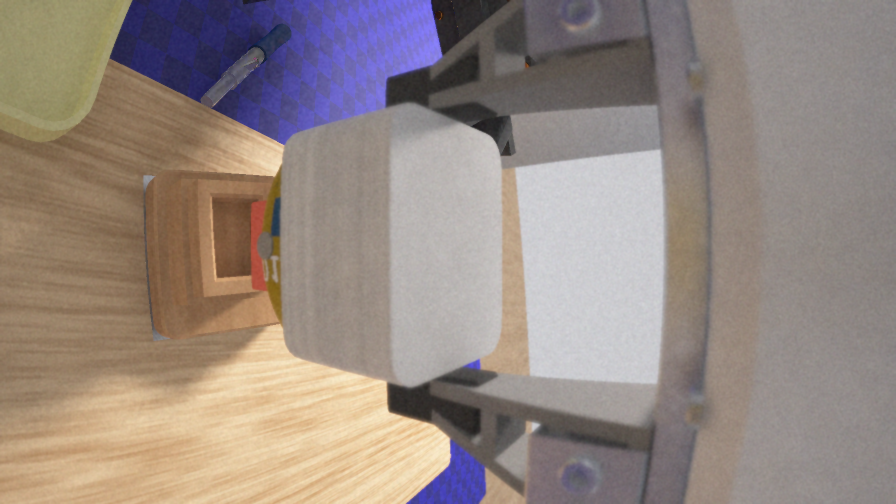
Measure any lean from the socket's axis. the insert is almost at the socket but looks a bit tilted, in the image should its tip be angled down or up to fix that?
its tip should be angled down.
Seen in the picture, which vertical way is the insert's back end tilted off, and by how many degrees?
Down, 6.4°
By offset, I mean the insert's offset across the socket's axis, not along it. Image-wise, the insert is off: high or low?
Low
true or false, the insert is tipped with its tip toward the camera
true
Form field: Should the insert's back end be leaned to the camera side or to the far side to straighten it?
The back end should be leaned 2.7° to the camera side.
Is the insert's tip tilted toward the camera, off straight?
Yes.
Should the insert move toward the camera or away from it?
toward
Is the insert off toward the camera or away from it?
away
